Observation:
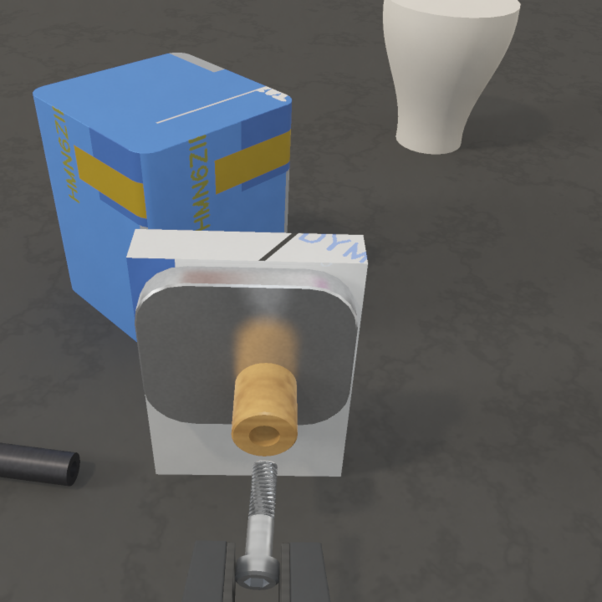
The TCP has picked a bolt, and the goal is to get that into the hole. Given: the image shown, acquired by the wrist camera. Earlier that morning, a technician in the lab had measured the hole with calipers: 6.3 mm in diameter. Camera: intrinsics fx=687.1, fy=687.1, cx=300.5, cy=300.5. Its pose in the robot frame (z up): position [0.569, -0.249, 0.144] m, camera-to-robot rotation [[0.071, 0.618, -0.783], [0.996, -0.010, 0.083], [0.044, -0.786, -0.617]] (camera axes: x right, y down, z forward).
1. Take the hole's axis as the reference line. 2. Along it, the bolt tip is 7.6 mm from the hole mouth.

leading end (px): (265, 465)
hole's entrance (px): (264, 436)
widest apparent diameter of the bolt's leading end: 24 px
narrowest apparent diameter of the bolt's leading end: 13 px
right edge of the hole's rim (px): (279, 436)
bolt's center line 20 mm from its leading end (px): (257, 567)
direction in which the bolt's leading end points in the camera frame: [0.03, -0.73, 0.69]
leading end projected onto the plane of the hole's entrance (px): (266, 435)
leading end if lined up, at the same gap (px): (263, 466)
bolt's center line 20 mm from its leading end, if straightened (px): (262, 559)

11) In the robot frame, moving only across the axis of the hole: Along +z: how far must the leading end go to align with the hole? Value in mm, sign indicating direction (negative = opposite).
0

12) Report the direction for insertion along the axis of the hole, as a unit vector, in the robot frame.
[-1.00, 0.05, 0.00]

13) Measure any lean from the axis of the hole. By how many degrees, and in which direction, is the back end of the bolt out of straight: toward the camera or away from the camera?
9°, away from the camera

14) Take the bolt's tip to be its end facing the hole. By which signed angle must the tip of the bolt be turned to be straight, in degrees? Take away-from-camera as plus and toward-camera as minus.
+9°

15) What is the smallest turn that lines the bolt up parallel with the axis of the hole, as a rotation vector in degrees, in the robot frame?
[0, -9, 2]

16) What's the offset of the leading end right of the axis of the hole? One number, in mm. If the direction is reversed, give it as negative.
0

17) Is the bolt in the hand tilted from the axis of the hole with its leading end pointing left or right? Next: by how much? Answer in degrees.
right, 2°

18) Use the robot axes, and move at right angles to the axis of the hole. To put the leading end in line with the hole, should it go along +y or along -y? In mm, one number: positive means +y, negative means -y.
0
